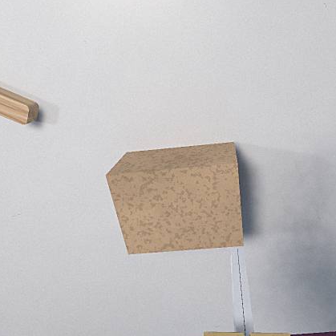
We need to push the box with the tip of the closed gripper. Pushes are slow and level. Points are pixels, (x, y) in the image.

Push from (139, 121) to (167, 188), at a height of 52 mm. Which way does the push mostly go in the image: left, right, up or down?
down

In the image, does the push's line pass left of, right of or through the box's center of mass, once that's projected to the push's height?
Through it

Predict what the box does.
It slides along with almost no turn.
